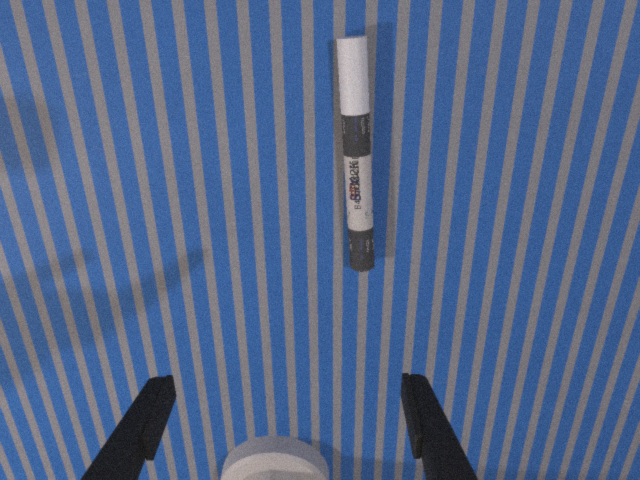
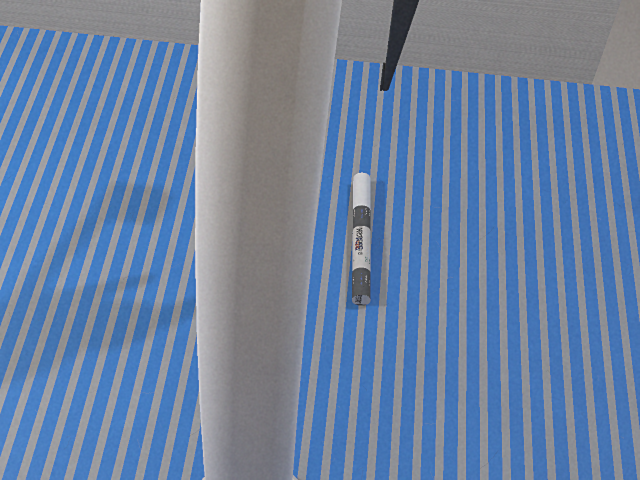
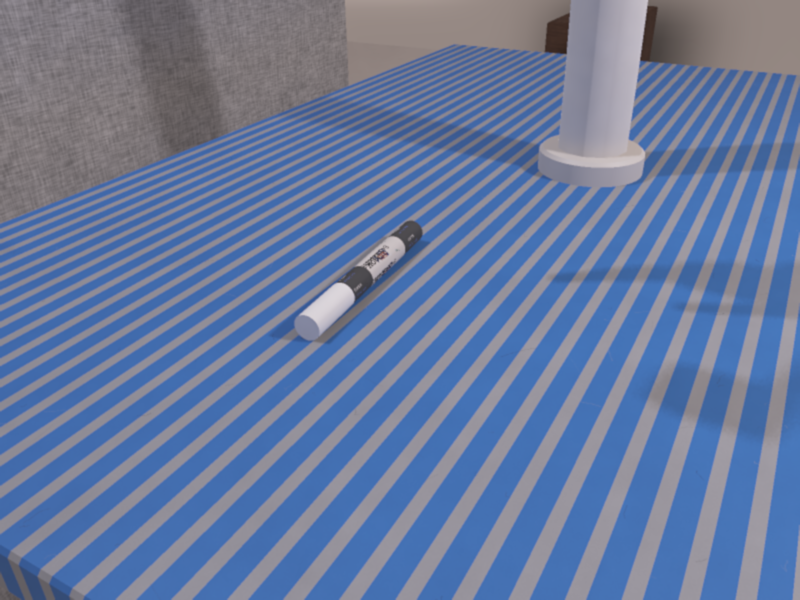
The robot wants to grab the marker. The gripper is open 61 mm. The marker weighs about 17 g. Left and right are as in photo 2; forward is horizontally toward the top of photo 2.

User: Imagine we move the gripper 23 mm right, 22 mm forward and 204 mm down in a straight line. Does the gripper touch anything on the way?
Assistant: Yes.
